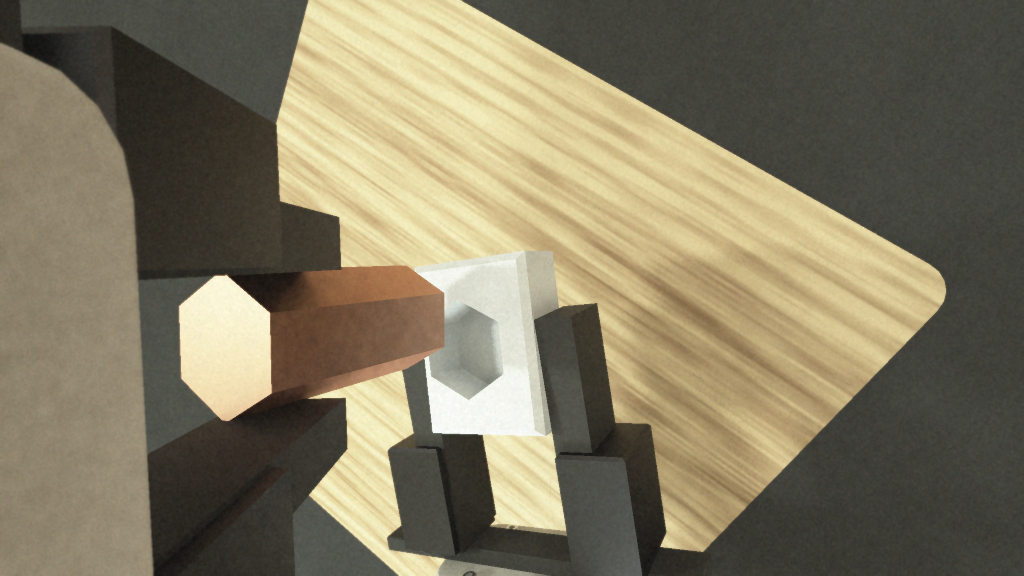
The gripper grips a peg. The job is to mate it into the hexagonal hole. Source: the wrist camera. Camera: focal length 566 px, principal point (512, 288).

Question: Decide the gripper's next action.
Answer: Tilt the peg's rear end 3° away from the viewer, pivoting on its tip. Turn it 8° anticlockwise, as seen from its rear end. Move the peg 13.4 mm toward the bottom of the picture and 6.2 mm toward the viewer. Then guide it straight in.
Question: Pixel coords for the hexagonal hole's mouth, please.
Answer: (463, 350)
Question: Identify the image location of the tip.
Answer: (406, 317)
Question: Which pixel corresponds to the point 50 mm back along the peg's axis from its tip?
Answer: (269, 339)
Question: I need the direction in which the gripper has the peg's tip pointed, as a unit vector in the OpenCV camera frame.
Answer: [0.44, -0.05, 0.90]
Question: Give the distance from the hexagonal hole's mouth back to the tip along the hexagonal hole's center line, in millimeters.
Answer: 17.1 mm
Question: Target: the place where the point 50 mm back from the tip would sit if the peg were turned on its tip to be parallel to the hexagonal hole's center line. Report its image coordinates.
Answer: (262, 337)
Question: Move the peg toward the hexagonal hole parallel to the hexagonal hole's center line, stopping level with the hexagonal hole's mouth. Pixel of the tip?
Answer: (440, 312)
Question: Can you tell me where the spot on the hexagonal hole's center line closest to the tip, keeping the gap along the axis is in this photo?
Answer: (430, 358)
